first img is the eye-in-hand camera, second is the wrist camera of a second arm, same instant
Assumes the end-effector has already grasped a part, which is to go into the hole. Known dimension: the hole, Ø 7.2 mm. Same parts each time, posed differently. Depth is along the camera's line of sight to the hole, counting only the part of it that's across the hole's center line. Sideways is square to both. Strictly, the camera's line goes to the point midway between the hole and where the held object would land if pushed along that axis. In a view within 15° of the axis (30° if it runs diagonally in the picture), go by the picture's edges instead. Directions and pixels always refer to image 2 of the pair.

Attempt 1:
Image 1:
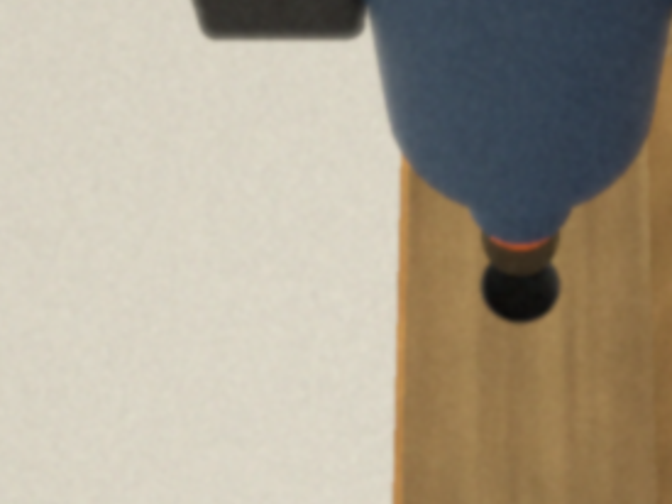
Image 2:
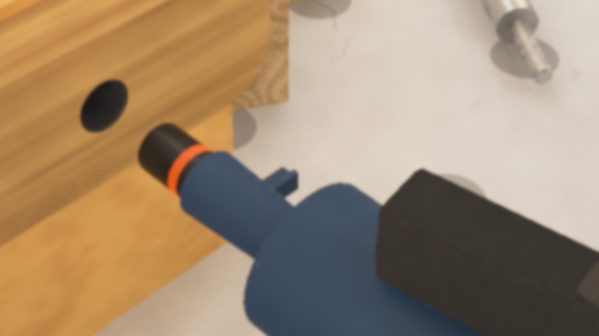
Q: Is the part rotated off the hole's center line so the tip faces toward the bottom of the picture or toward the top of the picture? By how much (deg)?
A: 0°
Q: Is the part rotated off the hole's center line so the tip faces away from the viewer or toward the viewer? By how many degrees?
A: 0°
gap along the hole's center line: 10.8 mm

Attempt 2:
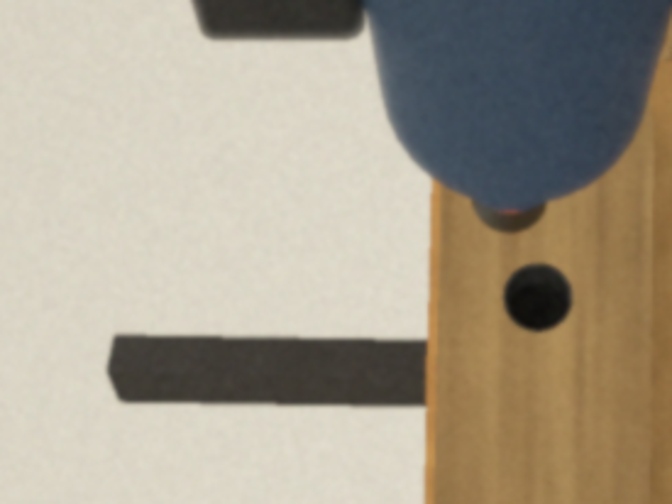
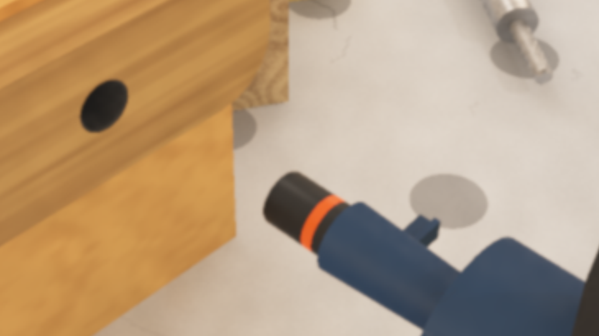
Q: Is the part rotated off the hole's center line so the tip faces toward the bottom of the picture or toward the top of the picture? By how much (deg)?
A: down, 2°
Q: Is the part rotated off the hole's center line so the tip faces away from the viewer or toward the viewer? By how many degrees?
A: toward, 3°
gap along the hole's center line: 30.1 mm

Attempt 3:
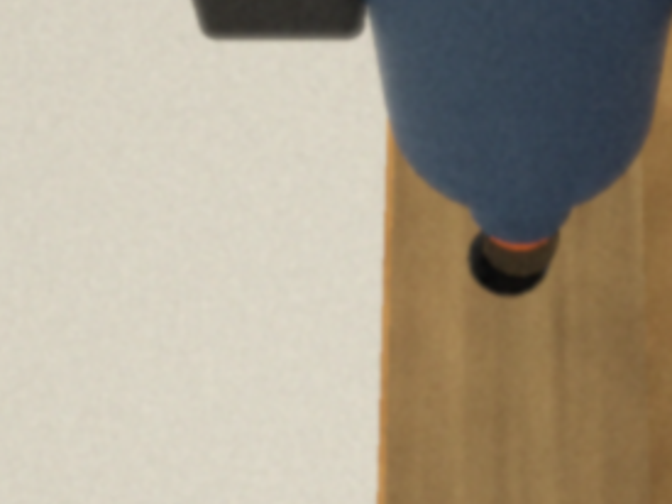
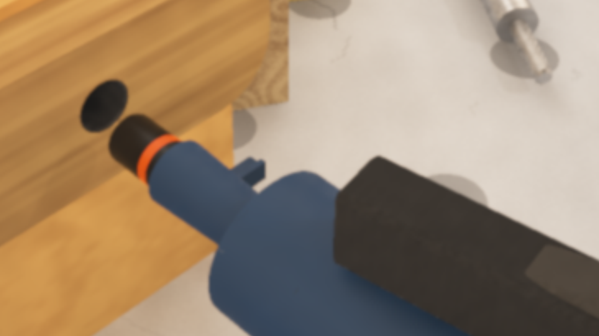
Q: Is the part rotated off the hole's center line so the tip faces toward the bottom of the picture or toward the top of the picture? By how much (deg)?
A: 0°
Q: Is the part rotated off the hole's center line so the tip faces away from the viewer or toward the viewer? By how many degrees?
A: 0°
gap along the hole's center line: 5.8 mm

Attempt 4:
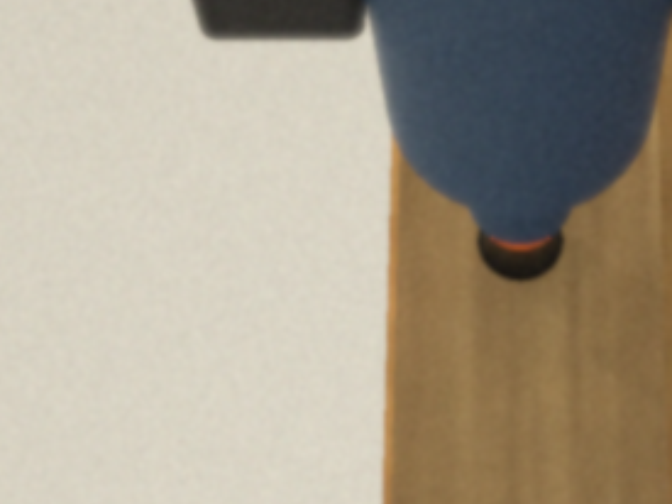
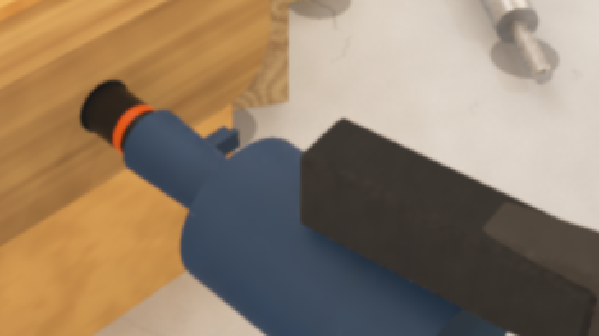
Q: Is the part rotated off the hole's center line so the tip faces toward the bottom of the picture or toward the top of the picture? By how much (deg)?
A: 0°
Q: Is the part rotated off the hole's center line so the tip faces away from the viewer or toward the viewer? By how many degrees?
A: 0°
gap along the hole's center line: 0.1 mm
